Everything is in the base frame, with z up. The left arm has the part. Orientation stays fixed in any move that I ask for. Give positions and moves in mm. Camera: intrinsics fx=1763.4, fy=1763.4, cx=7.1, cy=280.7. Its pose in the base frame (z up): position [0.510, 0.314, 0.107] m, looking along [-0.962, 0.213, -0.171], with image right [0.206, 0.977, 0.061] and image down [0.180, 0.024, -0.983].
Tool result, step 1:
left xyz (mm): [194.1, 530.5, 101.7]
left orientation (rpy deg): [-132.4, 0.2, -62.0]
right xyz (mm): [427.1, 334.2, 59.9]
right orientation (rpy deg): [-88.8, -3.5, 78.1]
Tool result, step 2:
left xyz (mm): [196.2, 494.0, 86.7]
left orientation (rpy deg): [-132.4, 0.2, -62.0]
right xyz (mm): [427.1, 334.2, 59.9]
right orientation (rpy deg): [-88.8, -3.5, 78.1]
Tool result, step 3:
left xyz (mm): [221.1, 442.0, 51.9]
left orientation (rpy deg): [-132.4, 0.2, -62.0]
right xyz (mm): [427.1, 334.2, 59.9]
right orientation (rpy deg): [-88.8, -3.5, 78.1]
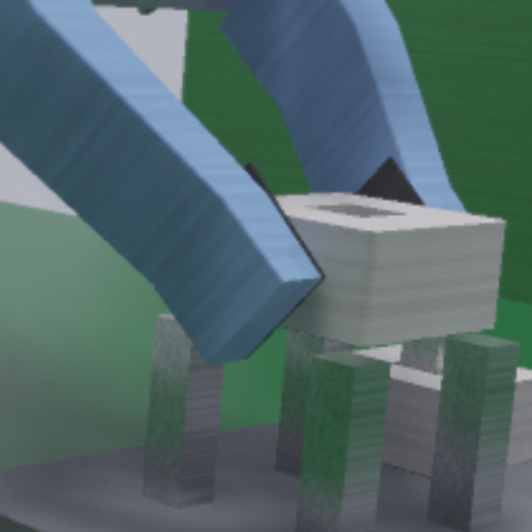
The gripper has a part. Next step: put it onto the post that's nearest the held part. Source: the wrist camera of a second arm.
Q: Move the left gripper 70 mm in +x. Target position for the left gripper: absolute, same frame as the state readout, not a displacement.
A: [291.1, 442.0, 51.9]
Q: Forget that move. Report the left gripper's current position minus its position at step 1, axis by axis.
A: [27.0, -88.5, -49.8]
